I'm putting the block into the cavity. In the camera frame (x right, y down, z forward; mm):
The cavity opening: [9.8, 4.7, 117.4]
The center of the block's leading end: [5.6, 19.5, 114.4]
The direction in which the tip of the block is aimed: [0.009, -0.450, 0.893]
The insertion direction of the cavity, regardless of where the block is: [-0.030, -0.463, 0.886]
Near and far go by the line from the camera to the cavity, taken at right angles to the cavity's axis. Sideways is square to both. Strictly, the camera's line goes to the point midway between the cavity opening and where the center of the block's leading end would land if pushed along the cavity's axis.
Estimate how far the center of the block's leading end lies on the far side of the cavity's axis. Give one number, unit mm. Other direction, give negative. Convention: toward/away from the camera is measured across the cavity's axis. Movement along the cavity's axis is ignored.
+10.9
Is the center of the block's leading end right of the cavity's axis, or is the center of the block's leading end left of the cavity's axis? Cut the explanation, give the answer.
Left
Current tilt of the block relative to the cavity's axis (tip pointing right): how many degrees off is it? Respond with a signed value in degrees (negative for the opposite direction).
+2
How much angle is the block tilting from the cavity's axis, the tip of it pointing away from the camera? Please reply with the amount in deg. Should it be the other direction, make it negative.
+1
